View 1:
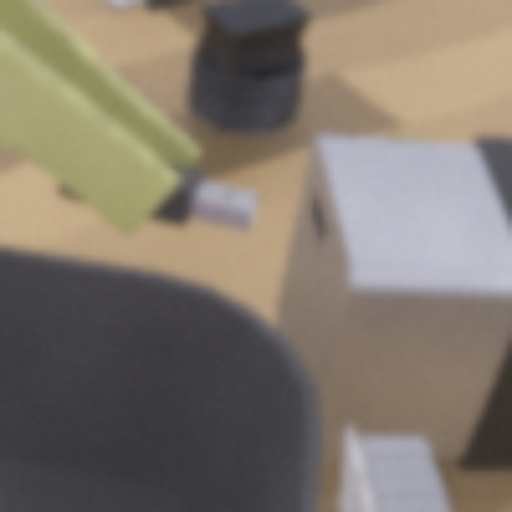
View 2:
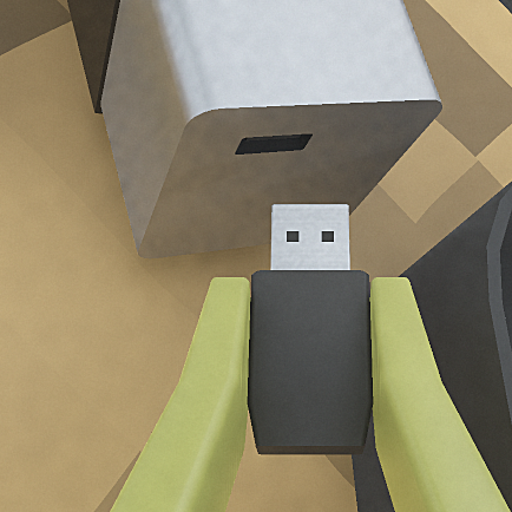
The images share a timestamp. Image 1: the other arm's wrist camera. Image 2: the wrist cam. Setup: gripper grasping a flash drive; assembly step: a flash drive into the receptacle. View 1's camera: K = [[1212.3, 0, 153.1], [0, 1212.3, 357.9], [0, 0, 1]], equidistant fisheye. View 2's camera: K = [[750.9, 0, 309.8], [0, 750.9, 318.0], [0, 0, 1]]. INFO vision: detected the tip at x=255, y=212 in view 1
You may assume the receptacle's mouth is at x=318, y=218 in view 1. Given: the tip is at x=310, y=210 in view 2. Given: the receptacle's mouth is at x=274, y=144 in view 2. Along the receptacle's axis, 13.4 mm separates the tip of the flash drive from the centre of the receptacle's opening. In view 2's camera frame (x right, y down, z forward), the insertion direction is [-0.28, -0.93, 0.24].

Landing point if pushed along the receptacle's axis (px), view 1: x=321, y=216
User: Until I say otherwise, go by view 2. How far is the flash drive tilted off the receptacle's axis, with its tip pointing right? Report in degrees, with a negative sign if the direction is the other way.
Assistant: 15
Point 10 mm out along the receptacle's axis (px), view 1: x=269, y=216
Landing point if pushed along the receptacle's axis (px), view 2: x=286, y=137
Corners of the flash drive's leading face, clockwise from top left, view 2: x=271, y=203, x=348, y=203, x=347, y=217, x=273, y=217
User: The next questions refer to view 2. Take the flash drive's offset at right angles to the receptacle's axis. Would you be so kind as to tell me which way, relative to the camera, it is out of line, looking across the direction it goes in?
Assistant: Toward the camera
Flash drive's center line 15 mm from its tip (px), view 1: x=181, y=195
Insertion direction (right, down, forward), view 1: [0.99, 0.03, 0.10]
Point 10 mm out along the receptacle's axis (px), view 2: x=290, y=198
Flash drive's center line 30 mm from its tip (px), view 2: x=310, y=394
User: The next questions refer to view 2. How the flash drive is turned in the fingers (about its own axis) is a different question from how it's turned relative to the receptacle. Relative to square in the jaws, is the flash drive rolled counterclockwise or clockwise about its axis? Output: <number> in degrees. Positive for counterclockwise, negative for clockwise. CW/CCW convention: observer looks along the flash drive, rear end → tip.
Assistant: 0
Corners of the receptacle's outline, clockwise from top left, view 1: x=316, y=189, x=325, y=228, x=321, y=248, x=311, y=208
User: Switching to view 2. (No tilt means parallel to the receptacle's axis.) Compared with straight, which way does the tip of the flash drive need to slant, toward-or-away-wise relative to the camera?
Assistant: Toward the camera
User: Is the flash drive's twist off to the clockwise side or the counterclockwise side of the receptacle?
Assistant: counterclockwise
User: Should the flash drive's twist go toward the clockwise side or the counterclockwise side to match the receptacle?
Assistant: clockwise
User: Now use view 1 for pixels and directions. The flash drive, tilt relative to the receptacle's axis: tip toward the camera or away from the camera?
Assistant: Toward
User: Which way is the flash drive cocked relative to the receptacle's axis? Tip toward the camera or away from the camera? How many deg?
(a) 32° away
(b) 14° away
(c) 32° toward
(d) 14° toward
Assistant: d
